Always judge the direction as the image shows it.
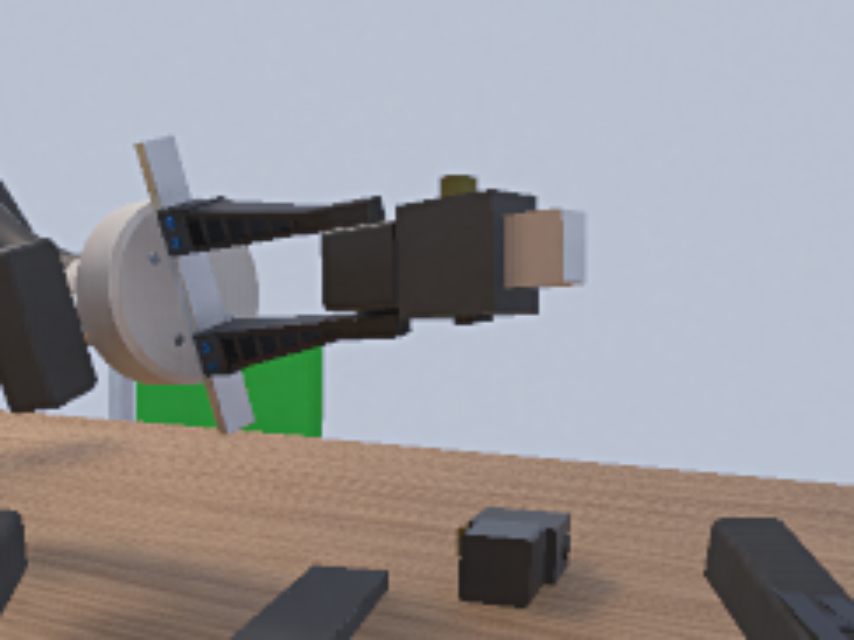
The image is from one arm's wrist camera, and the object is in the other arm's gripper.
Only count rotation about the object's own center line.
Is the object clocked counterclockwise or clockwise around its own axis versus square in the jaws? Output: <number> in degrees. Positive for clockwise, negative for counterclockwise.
18
